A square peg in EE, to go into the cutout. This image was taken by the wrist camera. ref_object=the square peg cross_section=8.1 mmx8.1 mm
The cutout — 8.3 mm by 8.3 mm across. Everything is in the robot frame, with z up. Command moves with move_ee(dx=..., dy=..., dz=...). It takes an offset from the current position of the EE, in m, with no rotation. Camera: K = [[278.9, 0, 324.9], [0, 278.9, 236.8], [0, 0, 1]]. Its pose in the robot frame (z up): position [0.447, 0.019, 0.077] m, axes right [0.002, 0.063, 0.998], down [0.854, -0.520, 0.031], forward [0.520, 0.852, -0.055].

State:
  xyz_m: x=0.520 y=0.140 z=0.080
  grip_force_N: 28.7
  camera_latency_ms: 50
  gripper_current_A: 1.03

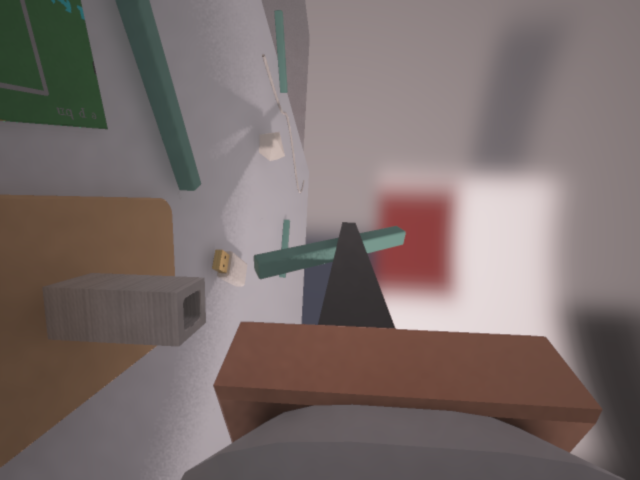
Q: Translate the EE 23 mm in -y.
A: move_ee(dx=0.000, dy=-0.023, dz=0.000)
